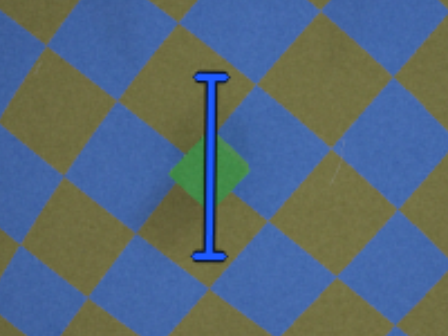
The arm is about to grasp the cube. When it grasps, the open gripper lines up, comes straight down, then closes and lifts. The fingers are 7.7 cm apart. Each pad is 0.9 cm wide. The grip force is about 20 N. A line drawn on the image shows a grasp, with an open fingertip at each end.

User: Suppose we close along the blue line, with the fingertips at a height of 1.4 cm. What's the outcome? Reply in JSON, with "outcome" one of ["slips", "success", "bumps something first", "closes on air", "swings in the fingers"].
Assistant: {"outcome": "success"}
